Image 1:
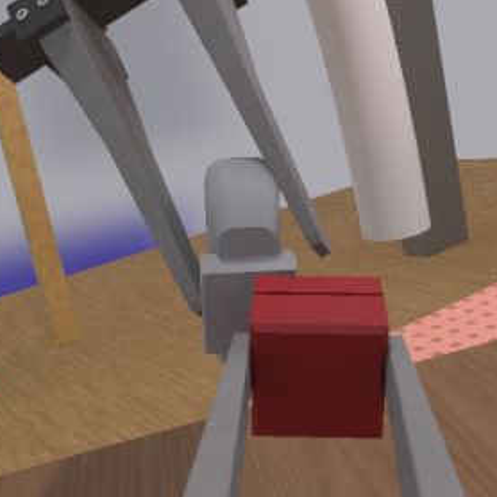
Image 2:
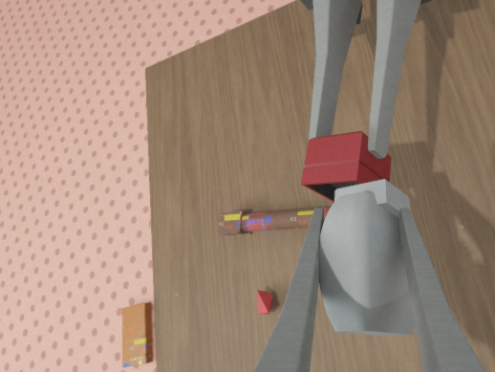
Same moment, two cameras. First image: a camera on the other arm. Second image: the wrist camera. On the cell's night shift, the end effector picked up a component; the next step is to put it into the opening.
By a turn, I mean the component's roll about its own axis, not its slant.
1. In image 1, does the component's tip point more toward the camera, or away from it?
toward

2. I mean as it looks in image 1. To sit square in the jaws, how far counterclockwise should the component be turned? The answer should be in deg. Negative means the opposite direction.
30.0

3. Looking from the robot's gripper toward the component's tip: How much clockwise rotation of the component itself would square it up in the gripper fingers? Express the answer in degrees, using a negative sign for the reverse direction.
30.0

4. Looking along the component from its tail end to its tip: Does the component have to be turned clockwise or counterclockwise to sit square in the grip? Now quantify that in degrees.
30.0° clockwise

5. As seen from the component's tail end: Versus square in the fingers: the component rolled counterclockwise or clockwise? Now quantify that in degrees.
30.0° counterclockwise
